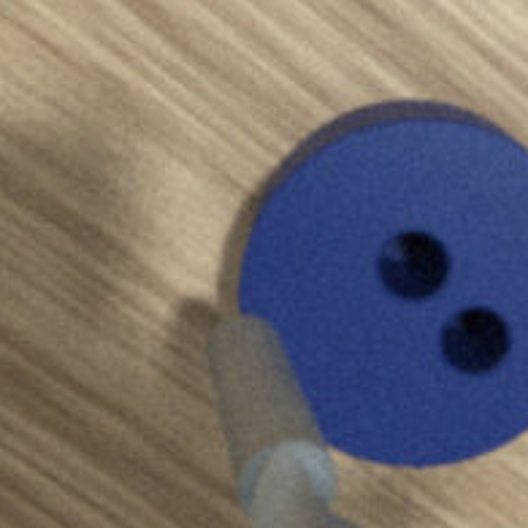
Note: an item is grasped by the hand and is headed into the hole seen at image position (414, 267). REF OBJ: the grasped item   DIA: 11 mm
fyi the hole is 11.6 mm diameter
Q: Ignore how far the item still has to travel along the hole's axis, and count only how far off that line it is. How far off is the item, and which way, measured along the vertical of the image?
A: 6 mm toward the bottom
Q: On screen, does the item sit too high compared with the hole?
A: No
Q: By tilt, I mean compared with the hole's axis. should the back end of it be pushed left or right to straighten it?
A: left
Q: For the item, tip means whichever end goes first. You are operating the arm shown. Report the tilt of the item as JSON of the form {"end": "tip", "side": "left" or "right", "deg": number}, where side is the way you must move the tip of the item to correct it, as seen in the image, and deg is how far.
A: {"end": "tip", "side": "right", "deg": 9}
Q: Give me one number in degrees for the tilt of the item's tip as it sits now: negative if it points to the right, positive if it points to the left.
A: +9°
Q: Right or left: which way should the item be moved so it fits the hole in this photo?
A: right
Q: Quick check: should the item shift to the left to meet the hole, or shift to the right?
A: It should shift to the right.
